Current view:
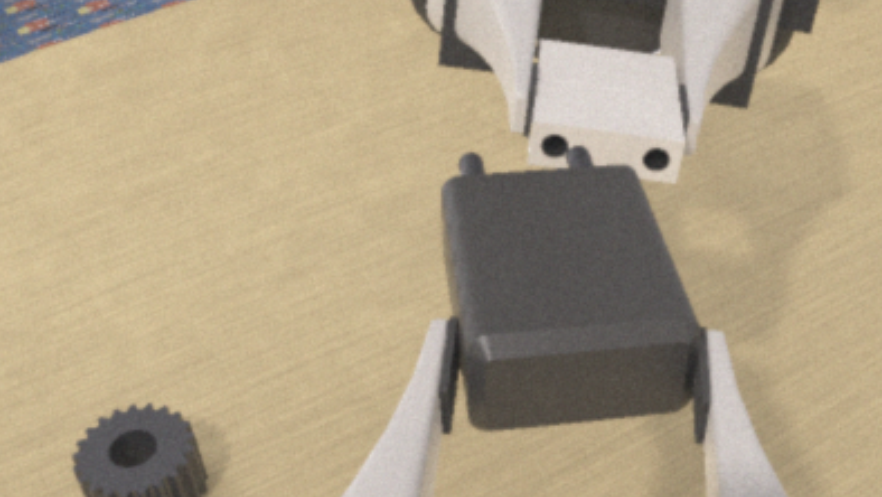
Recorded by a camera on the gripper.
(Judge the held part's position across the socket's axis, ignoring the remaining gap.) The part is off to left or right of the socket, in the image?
Left

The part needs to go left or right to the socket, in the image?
Right

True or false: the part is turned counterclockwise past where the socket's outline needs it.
True

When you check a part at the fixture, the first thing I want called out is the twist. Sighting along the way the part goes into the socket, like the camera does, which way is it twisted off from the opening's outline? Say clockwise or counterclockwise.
counterclockwise

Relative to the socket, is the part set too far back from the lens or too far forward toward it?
Too far forward toward the lens, 3.5 mm.

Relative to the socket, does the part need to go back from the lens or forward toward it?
Back from the lens, 3.5 mm.

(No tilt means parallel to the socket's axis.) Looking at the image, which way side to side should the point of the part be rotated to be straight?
Right
